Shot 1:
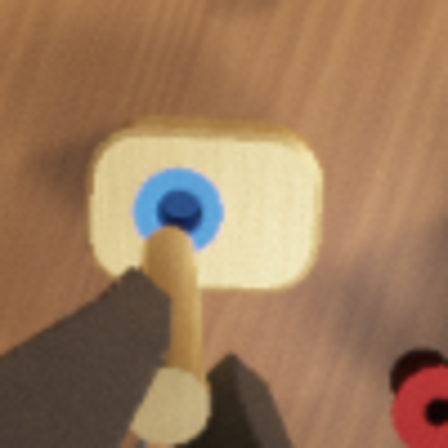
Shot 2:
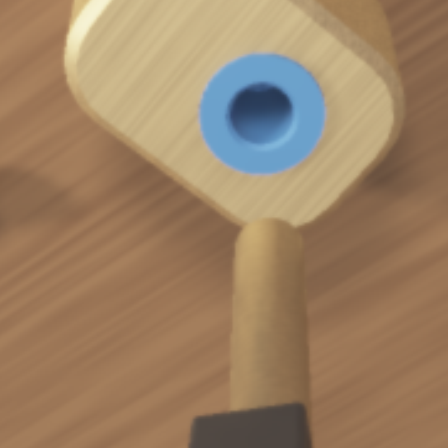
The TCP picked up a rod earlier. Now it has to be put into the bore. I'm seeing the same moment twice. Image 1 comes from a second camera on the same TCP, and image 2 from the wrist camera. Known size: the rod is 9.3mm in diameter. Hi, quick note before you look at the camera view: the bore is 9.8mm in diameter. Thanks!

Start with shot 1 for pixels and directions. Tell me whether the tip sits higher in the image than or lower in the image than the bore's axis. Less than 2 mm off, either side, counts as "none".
none
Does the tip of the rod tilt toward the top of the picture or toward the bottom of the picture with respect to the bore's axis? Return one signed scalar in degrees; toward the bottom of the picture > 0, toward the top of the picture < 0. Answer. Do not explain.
-1
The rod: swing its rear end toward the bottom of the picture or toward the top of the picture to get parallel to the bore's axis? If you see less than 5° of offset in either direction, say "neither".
neither
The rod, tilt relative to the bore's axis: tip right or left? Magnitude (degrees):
3° left
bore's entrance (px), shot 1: (178, 212)
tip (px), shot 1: (167, 252)
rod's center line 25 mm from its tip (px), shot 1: (167, 289)
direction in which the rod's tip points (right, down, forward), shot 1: [0.00, -0.13, 0.99]
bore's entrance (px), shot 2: (262, 116)
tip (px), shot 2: (269, 249)
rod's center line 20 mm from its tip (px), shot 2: (270, 321)
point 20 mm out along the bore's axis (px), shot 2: (265, 176)
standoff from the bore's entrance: 41.4 mm
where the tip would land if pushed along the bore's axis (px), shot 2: (262, 117)
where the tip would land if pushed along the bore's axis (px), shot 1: (177, 212)
